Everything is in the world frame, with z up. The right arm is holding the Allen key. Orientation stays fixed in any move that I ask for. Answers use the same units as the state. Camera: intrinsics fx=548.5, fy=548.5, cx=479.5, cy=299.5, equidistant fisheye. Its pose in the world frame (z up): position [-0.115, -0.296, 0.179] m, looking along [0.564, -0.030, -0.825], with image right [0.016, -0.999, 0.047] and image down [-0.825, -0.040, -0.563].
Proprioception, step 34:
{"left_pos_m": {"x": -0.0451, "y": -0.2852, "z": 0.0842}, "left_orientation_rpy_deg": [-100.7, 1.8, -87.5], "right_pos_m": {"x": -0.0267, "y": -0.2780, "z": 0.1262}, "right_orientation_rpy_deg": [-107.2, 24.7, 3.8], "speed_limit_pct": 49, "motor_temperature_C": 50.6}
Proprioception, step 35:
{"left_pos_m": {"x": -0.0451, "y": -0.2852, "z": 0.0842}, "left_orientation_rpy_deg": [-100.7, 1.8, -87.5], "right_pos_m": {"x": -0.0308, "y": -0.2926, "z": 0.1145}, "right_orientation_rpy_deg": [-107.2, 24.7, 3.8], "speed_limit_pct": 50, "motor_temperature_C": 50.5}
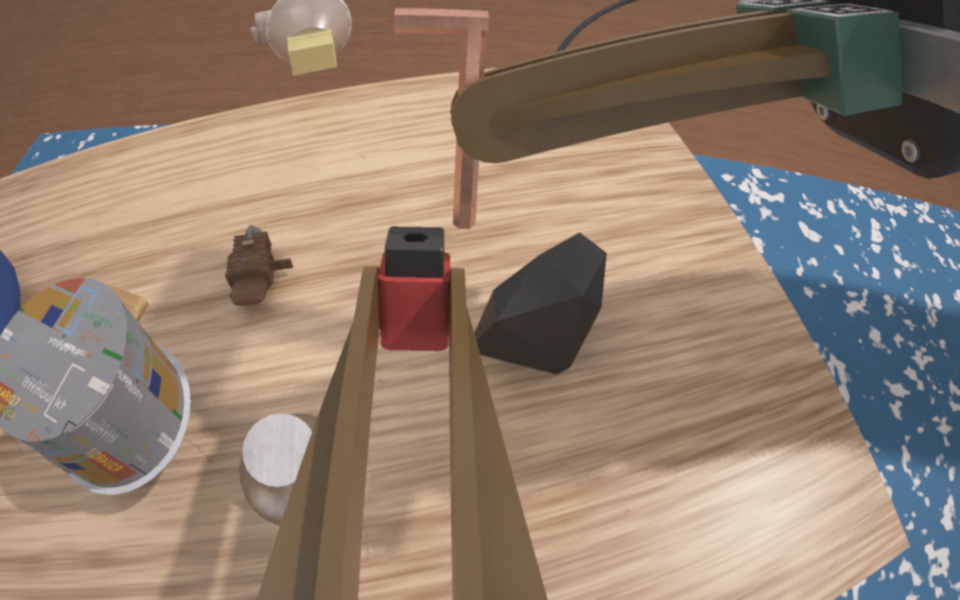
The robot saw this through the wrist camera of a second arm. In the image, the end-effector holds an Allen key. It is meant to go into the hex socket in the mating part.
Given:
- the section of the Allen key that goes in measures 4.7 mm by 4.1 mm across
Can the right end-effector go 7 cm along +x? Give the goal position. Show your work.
Now at {"x": -0.0308, "y": -0.2926, "z": 0.1145}
Move by {"x": 0.0700, "y": 0.0000, "z": 0.0000}
x: -0.0308 + 0.0700 = 0.0392
y: -0.2926 + 0.0000 = -0.2926
z: 0.1145 + 0.0000 = 0.1145
Final answer: {"x": 0.0392, "y": -0.2926, "z": 0.1145}
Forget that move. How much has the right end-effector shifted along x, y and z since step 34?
{"x": -0.0041, "y": -0.0146, "z": -0.0117}
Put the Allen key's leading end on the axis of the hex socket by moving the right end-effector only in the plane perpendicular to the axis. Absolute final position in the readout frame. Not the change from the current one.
{"x": -0.0314, "y": -0.2827, "z": 0.1149}
